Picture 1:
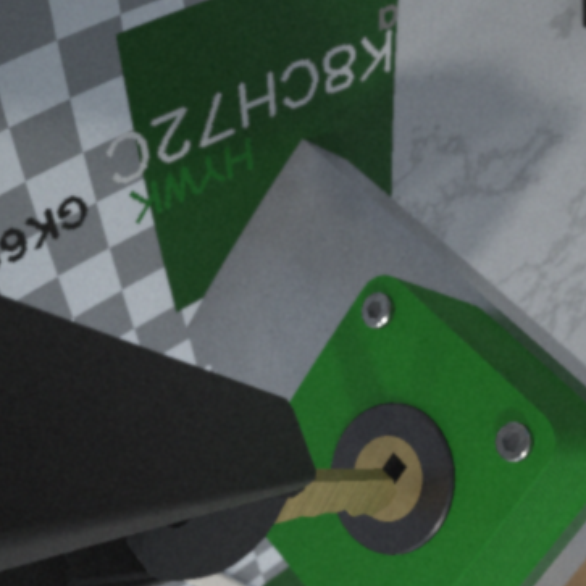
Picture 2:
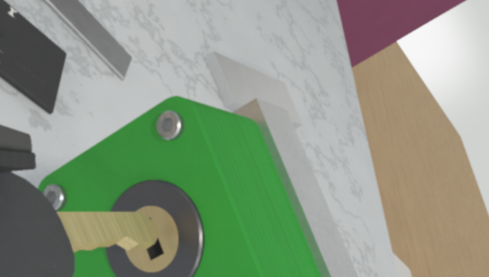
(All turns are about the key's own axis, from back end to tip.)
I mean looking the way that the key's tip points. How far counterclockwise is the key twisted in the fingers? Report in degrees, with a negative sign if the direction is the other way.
26.3
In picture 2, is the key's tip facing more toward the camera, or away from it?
Away
